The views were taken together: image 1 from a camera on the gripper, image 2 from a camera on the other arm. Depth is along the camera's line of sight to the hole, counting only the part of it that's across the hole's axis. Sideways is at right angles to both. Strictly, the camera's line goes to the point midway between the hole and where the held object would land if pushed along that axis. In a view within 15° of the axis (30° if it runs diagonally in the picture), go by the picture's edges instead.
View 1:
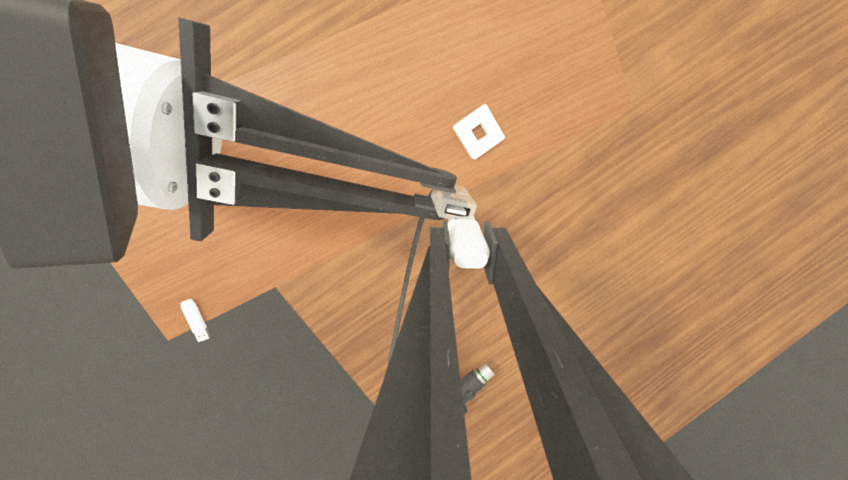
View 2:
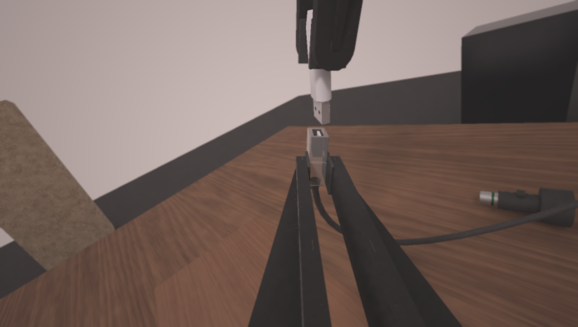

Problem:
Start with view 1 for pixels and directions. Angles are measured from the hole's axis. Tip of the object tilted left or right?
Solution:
Right
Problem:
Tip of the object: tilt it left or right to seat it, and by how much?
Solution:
Left by 3°
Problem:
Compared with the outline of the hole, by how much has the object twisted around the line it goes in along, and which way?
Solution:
Anticlockwise, 14°.
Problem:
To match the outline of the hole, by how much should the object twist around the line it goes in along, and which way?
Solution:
Clockwise, 14°.
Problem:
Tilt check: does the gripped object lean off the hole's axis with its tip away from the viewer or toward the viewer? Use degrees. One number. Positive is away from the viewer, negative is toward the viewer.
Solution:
13
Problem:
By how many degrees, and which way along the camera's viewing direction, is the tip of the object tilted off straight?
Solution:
13° away from the camera
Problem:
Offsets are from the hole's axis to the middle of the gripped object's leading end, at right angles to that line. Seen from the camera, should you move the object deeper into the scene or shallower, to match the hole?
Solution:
Shallower
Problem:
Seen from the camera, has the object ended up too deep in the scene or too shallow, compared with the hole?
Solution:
Too deep
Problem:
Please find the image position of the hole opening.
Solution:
x=457, y=210
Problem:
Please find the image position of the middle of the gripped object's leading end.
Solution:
x=461, y=220
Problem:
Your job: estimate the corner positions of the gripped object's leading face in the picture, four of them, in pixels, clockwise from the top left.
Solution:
x=448, y=216, x=473, y=216, x=473, y=225, x=448, y=225
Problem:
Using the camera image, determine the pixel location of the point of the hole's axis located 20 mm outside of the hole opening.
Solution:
x=467, y=228
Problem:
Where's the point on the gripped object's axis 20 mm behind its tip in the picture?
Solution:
x=464, y=233
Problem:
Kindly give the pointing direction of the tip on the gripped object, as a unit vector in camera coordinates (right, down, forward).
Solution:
[0.05, -0.29, 0.95]
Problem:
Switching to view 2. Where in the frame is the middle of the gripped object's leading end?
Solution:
x=321, y=119
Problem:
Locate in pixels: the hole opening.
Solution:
x=317, y=132
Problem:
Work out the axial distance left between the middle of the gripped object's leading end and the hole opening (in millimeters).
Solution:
7
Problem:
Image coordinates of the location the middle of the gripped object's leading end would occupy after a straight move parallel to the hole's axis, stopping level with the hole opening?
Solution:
x=321, y=131
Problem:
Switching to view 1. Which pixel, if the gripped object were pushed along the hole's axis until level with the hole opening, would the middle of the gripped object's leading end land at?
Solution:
x=458, y=214
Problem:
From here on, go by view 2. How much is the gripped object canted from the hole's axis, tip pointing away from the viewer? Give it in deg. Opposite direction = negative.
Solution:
12
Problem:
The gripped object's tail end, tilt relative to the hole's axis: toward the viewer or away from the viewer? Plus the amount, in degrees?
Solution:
12° toward
